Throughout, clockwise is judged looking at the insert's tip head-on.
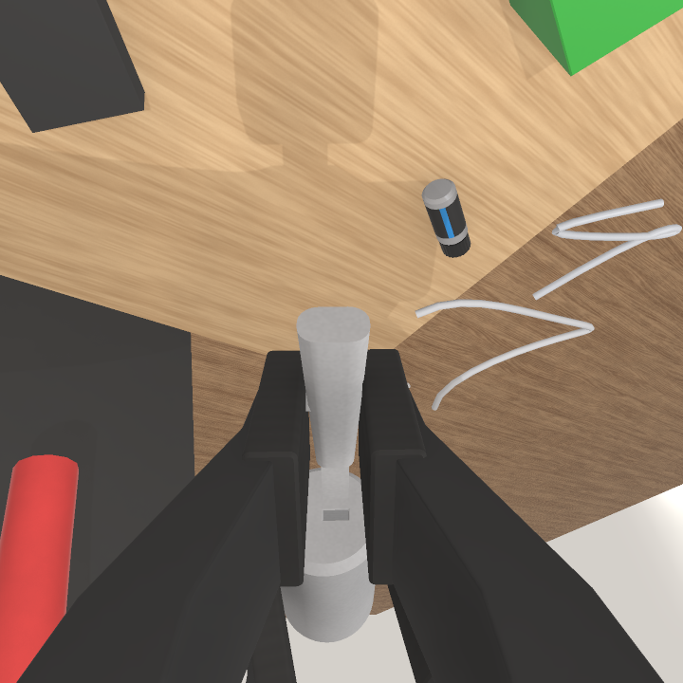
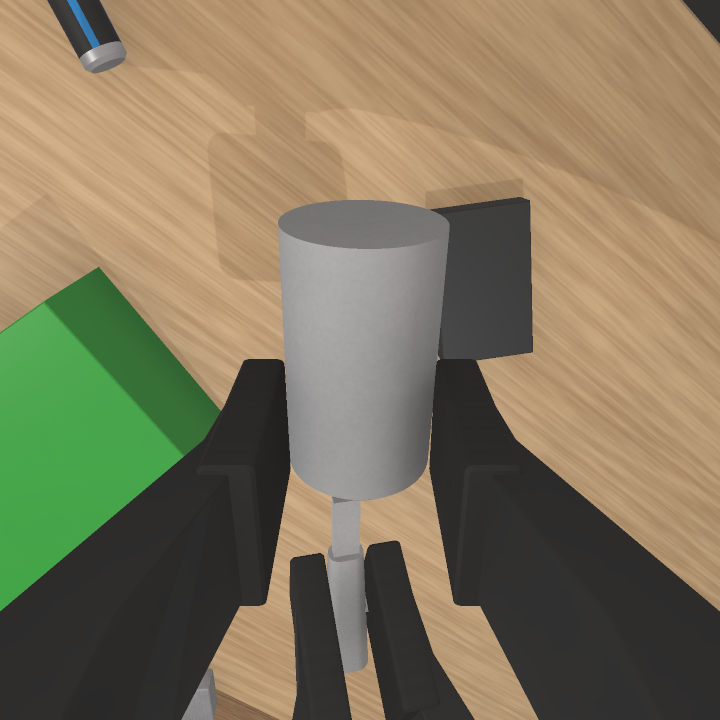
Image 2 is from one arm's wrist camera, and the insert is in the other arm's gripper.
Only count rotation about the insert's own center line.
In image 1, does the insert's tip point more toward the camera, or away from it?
away
